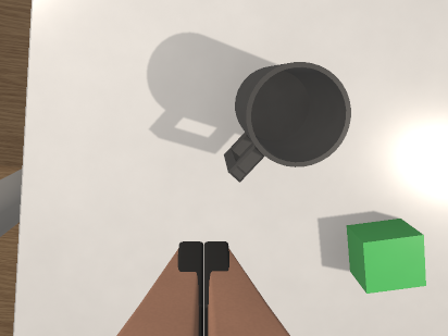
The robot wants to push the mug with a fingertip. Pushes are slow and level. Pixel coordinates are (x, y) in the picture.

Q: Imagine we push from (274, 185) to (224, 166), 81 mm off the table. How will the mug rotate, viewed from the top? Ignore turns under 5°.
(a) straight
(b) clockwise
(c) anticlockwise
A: b
